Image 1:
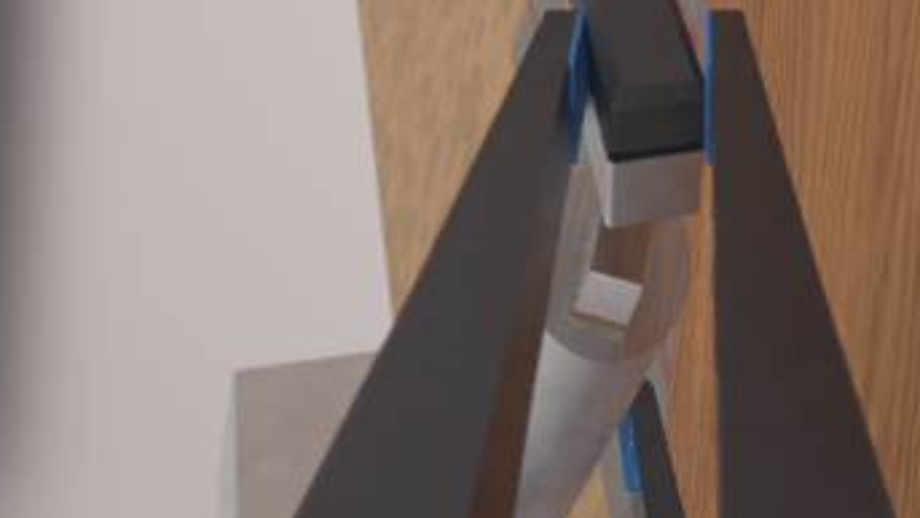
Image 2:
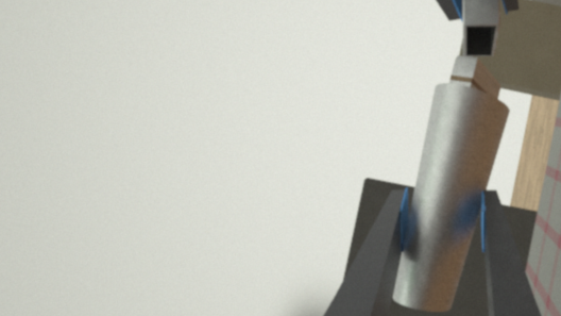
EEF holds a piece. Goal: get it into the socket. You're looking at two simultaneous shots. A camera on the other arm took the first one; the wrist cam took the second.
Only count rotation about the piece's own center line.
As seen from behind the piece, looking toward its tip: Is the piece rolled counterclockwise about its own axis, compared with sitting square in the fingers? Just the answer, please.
yes

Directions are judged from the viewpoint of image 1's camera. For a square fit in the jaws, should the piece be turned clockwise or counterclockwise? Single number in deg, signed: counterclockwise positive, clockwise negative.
+20

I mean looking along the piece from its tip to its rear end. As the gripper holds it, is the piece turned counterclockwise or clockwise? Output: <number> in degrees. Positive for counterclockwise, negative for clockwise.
-20

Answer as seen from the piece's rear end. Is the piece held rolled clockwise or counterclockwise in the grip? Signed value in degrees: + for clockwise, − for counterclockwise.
-20
